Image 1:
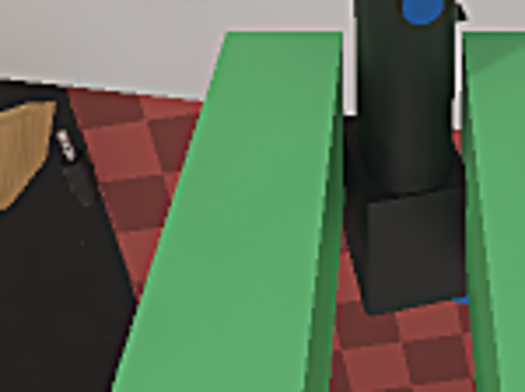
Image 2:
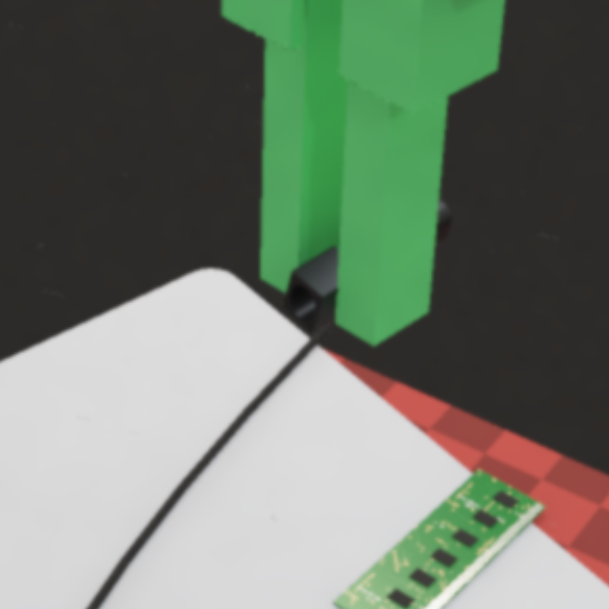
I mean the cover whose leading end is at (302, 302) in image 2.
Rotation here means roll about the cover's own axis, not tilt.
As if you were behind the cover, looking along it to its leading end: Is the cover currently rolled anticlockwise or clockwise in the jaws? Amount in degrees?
Anticlockwise, 14°
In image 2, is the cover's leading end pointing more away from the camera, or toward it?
Toward
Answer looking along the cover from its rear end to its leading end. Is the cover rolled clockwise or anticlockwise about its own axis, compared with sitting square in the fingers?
Anticlockwise
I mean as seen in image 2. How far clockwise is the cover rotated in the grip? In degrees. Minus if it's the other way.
14
